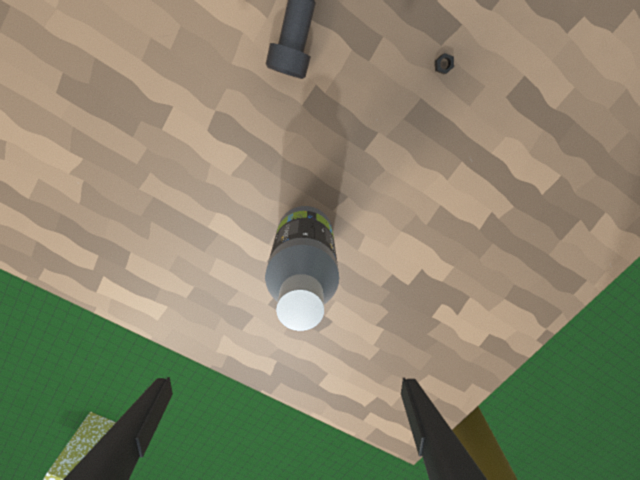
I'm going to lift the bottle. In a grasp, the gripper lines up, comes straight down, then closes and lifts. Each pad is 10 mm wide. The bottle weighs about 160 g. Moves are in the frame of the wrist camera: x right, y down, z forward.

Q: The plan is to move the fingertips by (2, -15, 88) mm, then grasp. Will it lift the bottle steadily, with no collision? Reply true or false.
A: false

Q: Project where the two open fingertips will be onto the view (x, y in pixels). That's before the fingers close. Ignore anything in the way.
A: (228, 310) and (374, 311)

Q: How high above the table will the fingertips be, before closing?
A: 104 mm

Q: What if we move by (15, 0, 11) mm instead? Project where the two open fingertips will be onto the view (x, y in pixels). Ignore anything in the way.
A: (213, 375) and (427, 376)

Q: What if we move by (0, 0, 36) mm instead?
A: (199, 357) and (386, 358)

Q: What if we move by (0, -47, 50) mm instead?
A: (208, 267) and (381, 268)

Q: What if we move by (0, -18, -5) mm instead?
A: (166, 347) and (404, 348)
